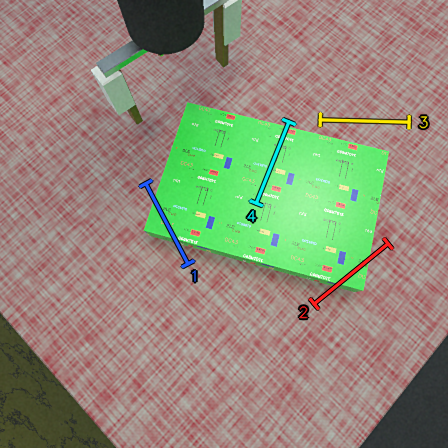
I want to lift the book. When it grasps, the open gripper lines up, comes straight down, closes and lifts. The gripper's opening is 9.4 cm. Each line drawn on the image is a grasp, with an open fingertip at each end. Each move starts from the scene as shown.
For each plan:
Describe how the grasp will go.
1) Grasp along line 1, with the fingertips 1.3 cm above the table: It slips out as the fingers close.
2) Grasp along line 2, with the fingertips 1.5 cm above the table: It slips out as the fingers close.
